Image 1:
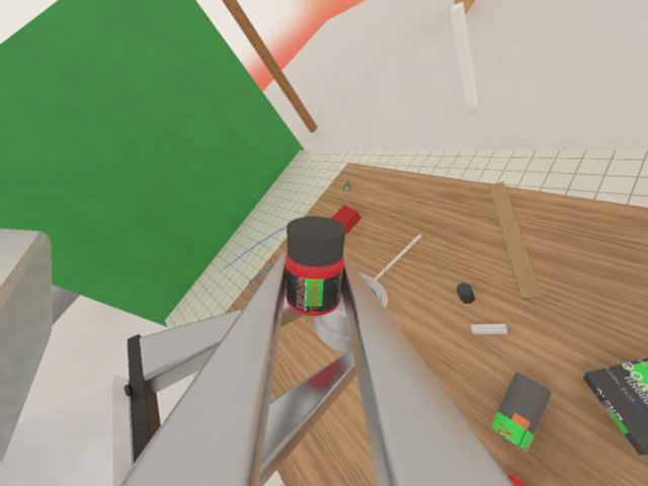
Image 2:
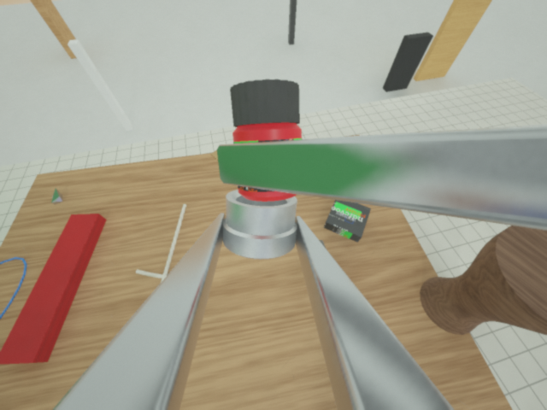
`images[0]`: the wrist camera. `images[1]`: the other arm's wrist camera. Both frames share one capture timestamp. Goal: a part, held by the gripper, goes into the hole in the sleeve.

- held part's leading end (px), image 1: (313, 301)
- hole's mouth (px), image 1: (353, 292)
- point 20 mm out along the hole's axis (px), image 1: (359, 263)
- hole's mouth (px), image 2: (261, 196)
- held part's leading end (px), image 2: (270, 194)
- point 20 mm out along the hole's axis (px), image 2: (264, 157)
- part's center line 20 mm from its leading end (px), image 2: (267, 140)
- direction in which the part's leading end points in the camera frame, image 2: [0.05, 0.96, 0.28]
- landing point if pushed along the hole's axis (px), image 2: (269, 216)
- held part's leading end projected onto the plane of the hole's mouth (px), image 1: (312, 314)
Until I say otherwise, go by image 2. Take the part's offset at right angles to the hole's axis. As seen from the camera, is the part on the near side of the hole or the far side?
near
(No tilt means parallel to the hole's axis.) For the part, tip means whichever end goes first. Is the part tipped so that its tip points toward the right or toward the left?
Its tip points toward the right.
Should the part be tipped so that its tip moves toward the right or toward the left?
Its tip should move toward the left.
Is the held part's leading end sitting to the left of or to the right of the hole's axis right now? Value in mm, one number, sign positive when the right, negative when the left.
4
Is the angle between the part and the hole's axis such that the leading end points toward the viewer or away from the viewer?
toward
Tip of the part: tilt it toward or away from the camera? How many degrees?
Away, 1.7°
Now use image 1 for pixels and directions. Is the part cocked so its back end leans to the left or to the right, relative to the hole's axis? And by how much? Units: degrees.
2.9° left
